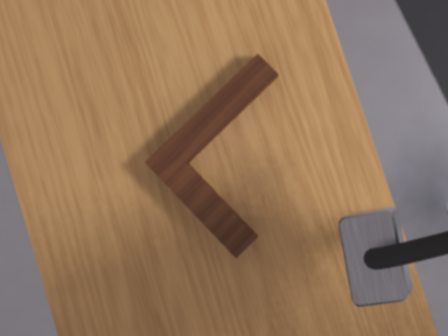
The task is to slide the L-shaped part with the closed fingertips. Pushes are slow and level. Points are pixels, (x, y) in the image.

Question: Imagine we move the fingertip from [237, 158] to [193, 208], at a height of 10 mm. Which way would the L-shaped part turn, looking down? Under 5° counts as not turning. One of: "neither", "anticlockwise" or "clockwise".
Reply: clockwise
